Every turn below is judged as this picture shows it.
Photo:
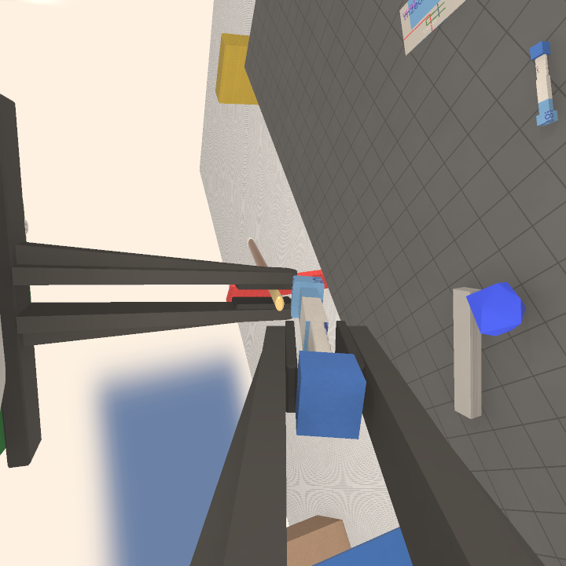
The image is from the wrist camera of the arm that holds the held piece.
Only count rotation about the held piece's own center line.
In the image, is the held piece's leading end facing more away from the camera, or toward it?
Away
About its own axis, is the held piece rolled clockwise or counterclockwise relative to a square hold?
Clockwise
